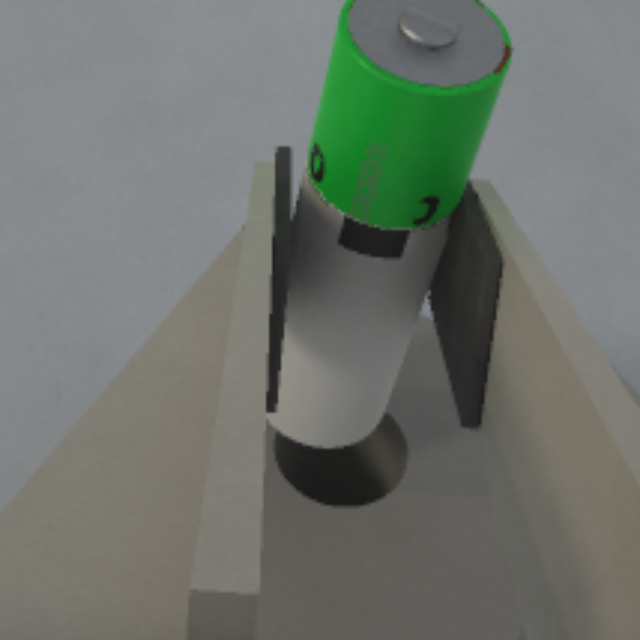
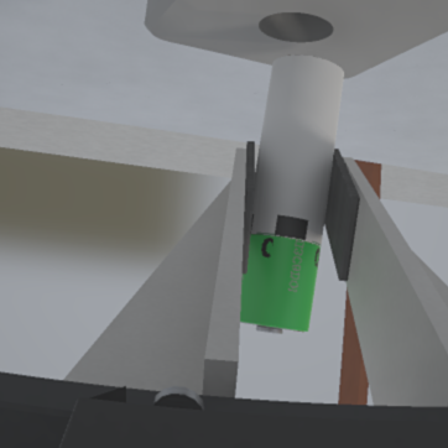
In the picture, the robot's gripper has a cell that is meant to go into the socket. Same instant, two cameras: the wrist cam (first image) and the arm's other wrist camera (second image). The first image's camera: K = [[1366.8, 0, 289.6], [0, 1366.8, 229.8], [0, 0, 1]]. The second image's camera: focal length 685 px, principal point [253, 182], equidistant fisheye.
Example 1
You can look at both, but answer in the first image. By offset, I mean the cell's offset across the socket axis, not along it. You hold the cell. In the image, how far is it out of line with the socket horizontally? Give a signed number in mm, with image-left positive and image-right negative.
+4 mm
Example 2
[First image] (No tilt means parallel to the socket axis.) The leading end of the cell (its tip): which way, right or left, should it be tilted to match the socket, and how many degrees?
Right, 5°
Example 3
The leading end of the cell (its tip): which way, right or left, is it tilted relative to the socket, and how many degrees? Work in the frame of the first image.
Left, 5°
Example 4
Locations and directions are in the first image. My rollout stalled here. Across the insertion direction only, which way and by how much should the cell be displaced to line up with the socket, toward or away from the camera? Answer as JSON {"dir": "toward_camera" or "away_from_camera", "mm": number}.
{"dir": "toward_camera", "mm": 2}
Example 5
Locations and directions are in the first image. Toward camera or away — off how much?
2 mm away from the camera.
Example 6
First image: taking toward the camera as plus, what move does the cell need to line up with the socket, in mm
+2 mm
